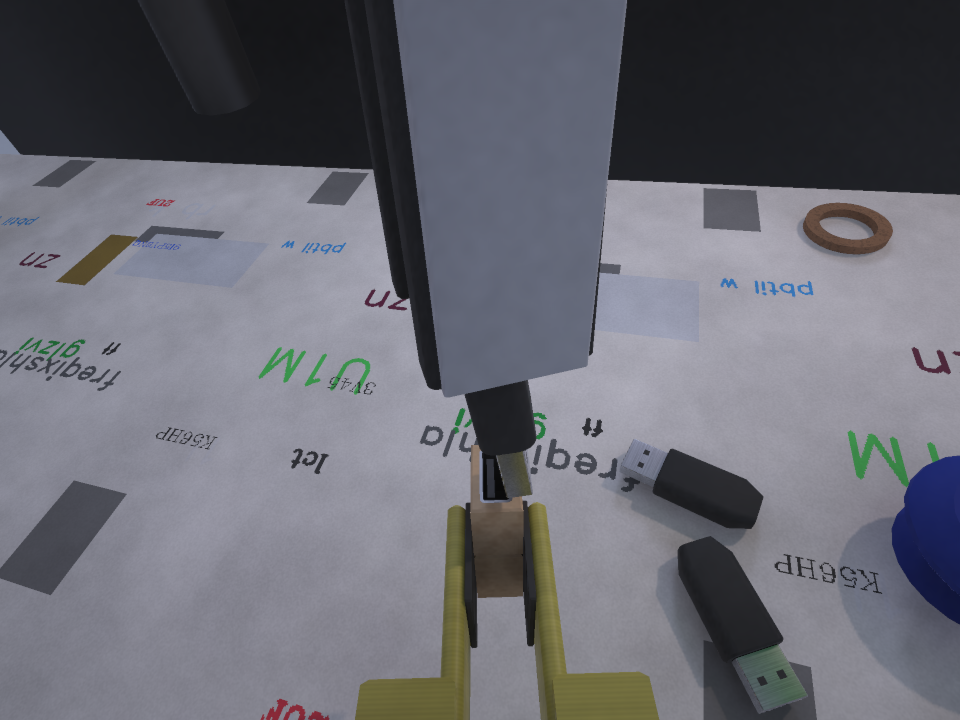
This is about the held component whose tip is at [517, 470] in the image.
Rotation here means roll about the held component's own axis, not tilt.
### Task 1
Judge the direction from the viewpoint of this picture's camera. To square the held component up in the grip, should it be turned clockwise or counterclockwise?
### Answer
counterclockwise
